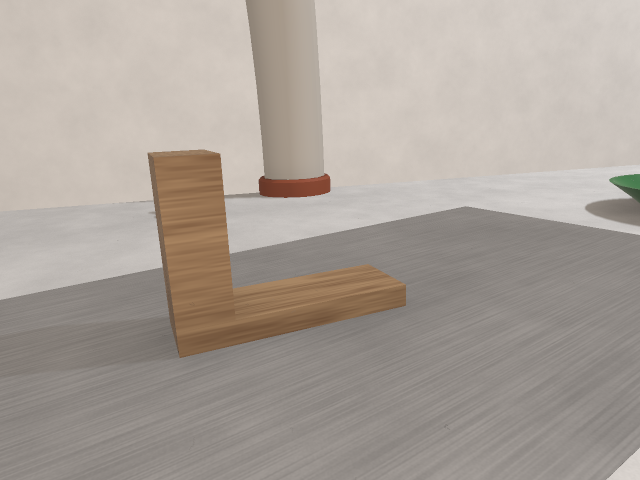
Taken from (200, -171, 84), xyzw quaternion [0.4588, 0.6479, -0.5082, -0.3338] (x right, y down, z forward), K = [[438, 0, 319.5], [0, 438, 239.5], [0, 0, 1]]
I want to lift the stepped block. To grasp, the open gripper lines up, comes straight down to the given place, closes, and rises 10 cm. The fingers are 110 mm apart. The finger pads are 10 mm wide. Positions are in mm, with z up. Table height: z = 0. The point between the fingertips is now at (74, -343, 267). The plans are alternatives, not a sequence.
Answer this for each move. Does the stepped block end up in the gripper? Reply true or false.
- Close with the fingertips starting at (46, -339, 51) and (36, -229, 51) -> false
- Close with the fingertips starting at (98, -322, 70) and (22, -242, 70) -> true
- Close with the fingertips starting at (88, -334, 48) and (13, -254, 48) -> true
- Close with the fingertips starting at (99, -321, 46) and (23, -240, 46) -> true
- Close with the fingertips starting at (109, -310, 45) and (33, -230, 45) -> true
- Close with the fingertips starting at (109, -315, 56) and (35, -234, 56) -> true
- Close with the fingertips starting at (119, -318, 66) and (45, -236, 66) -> true
